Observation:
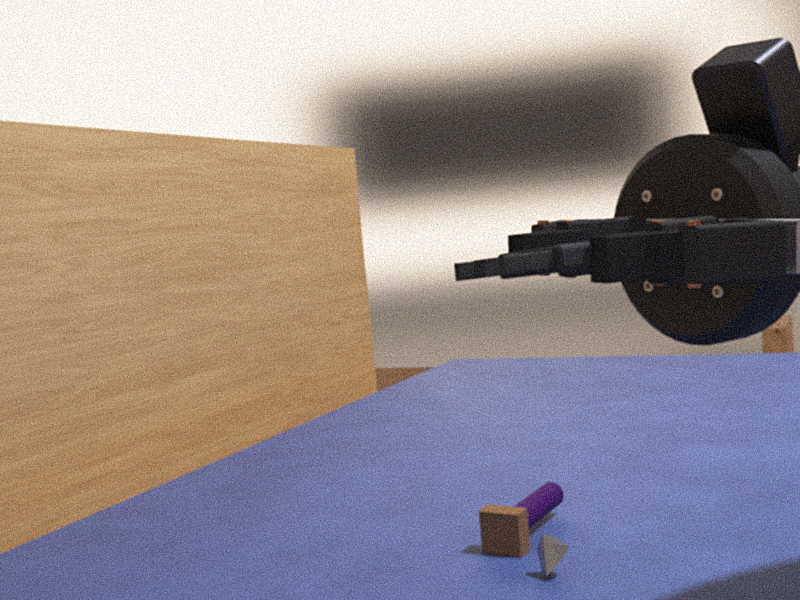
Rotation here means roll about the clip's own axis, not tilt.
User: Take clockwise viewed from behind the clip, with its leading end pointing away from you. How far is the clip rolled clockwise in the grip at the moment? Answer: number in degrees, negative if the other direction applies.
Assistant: 7.7
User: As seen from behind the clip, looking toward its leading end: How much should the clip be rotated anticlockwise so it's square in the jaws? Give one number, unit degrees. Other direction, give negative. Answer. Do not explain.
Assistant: 7.7
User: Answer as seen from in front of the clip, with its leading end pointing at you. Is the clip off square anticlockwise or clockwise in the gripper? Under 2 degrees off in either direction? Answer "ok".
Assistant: Anticlockwise
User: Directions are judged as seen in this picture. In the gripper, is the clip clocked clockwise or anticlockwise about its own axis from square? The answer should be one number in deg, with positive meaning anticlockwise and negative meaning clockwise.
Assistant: 7.7
